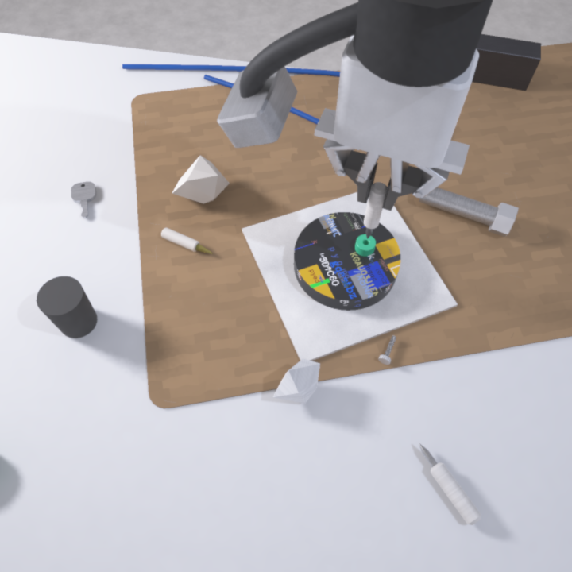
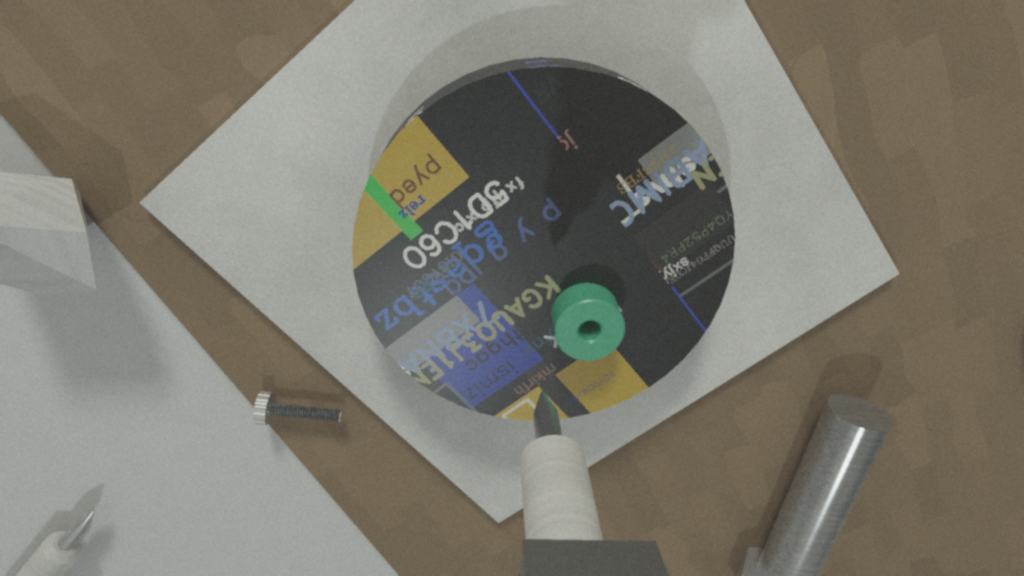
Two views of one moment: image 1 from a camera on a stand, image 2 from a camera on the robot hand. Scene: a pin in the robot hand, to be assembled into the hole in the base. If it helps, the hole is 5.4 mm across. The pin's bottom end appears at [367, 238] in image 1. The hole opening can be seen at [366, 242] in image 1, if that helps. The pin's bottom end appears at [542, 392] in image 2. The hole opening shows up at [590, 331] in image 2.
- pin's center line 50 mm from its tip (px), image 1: [377, 197]
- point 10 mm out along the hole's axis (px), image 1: [367, 235]
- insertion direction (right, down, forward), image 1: [-0.01, 0.51, 0.86]
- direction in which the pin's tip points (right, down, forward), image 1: [-0.01, 0.51, 0.86]
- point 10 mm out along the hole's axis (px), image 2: [597, 354]
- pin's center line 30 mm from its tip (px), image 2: [558, 500]
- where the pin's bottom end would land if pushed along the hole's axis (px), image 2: [534, 335]
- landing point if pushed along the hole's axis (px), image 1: [363, 254]
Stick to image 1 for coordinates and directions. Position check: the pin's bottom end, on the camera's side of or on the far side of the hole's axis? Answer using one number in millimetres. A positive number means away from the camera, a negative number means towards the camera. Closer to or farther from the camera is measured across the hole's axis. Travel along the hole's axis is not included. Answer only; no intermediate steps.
-13
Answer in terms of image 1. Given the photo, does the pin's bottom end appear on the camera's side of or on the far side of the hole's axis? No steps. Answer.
camera's side
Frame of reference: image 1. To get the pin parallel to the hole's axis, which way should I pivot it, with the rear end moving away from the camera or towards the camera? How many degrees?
0°
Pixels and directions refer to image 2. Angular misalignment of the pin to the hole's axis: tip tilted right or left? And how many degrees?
0°
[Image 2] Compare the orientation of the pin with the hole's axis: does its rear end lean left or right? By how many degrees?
0°
